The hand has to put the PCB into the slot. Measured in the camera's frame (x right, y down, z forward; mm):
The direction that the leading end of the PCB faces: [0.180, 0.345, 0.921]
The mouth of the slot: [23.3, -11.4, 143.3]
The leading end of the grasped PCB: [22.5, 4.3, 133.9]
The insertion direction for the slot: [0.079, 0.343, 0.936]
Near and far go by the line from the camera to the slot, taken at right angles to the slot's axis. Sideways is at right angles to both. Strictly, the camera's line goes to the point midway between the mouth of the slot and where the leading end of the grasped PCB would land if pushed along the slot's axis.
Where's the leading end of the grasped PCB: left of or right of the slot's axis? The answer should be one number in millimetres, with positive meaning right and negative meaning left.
3.8
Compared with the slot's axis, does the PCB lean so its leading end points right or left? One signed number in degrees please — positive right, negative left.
6
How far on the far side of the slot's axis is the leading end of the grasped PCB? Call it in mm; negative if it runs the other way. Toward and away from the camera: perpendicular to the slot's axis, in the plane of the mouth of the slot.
-17.6
